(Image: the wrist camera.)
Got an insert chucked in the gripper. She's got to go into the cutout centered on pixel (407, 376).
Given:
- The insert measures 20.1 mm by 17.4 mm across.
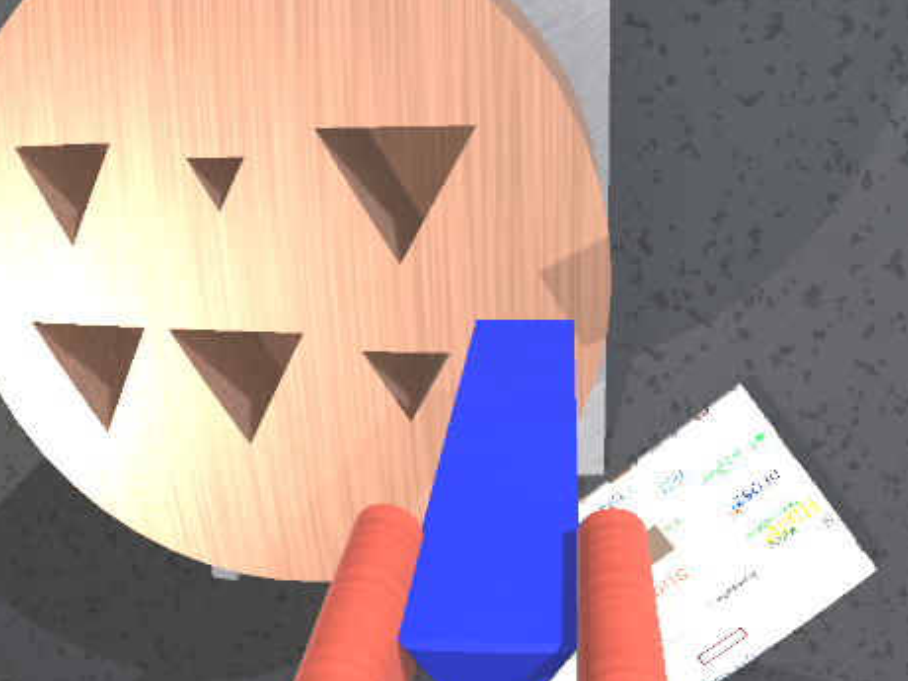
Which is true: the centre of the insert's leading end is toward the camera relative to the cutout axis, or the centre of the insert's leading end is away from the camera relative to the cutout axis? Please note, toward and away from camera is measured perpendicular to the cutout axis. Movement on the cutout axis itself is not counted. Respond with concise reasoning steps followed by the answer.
Tip at (525, 344), cutout at (407, 376)
Gap along the axis ≈ 10.6 mm
Pushed straight in, it lands at (527, 325)
Its miss has a component of 81.2 px toward the camera
Scale that way ≈ 4.07 px/mm
Offset = 81.2 / 4.07 = 20.0 mm
So: toward
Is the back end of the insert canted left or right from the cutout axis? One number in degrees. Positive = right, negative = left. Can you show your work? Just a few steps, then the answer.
Tip at (525, 344)
50 mm back along its center line: (511, 469)
If it were straight, that would be at (511, 468)
The difference has a component of 1.1 px right
At about 6.44 px/mm, that's 1.1 / 6.44 = 0.2 mm
Its back end leans asin(0.2 / 50) = 0° that way
So: 0
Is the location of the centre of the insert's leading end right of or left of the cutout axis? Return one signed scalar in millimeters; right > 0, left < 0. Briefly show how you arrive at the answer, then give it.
Tip at (525, 344), cutout at (407, 376)
Gap along the axis ≈ 10.6 mm
Pushed straight in, it lands at (527, 325)
Its miss has a component of 102.5 px right
Scale that way ≈ 4.48 px/mm
Offset = 102.5 / 4.48 = 22.9 mm
So: 22.9
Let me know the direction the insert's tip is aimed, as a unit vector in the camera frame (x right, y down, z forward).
[0.00, -0.26, 0.97]
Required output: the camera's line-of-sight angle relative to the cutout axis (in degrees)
27
